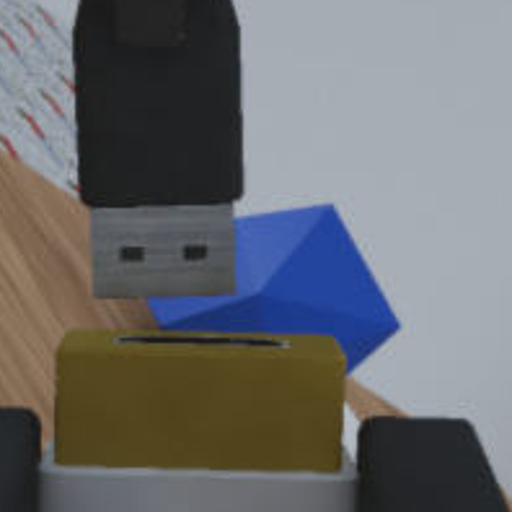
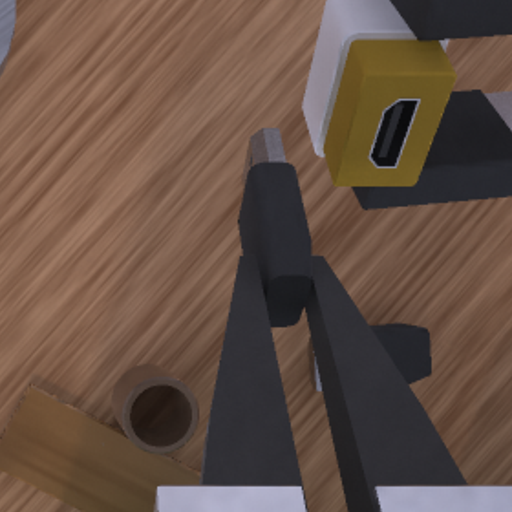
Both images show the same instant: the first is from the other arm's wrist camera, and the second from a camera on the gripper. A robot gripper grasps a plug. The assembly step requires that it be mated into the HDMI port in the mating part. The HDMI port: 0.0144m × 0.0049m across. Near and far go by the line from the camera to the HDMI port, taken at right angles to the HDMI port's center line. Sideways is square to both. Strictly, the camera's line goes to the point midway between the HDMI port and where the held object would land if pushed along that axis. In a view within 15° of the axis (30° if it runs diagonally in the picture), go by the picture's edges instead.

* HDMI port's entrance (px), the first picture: (201, 341)
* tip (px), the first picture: (165, 295)
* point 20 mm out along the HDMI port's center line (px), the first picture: (206, 106)
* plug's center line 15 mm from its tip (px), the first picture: (160, 139)
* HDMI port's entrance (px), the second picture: (391, 134)
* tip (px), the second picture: (258, 157)
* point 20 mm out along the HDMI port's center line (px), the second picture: (423, 215)
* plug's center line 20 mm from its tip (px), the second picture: (274, 245)
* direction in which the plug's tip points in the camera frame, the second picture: [0.00, -0.77, 0.64]
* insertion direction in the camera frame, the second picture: [0.00, -0.73, 0.68]
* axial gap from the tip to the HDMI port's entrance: 1.7 mm
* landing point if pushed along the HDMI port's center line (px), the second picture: (257, 151)
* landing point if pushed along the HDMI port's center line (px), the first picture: (164, 313)

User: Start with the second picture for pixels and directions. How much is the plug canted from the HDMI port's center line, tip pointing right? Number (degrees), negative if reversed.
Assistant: 1

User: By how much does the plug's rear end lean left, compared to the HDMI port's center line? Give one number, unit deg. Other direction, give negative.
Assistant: 1

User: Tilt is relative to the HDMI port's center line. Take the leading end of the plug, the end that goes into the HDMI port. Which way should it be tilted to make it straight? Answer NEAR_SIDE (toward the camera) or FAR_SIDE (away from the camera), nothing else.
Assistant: FAR_SIDE

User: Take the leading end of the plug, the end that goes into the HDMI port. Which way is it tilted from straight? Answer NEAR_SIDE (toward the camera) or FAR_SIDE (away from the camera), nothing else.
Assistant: NEAR_SIDE
